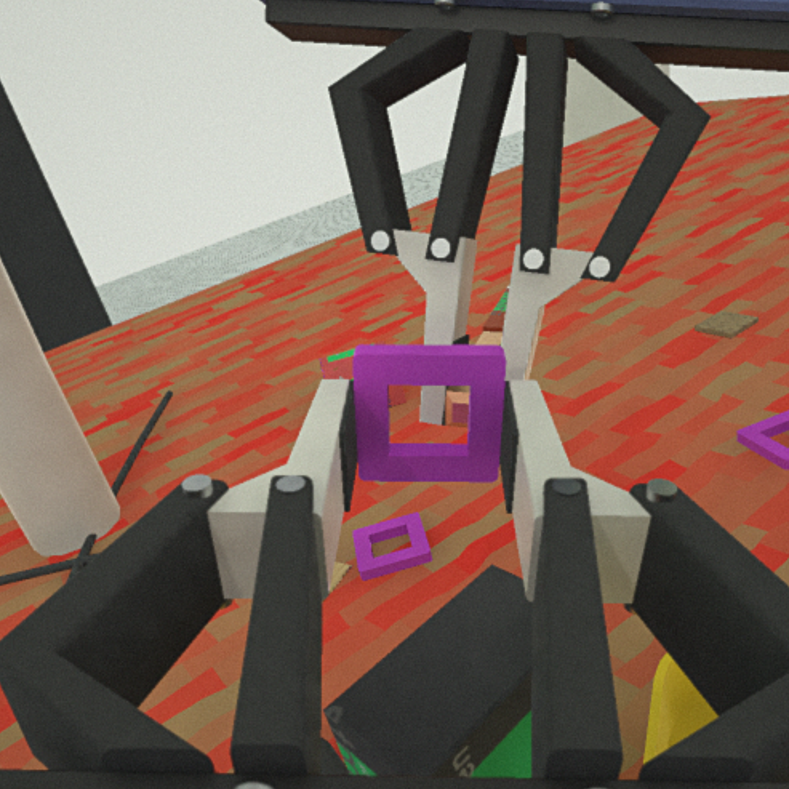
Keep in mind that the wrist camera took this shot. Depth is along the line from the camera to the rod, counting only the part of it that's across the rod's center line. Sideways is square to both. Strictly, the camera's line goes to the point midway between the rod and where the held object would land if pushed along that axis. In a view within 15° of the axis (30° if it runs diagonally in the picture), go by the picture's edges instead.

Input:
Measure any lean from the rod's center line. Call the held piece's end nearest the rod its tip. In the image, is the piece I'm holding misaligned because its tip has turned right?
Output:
No
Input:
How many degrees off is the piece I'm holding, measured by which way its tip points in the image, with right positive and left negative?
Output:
-15°
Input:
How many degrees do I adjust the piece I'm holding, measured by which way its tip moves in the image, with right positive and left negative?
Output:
15°
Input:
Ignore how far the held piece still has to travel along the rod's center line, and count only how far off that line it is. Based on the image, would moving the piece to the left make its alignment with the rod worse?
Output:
Yes
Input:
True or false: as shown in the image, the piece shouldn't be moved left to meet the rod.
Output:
True
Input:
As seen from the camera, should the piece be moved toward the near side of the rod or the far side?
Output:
far
